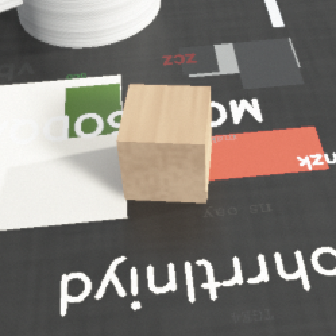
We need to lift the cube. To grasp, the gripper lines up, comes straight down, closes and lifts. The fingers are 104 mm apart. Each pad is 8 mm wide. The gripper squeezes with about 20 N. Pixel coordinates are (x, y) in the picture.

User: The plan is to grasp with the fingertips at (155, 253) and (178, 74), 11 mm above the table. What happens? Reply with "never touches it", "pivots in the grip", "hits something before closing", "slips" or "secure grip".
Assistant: secure grip
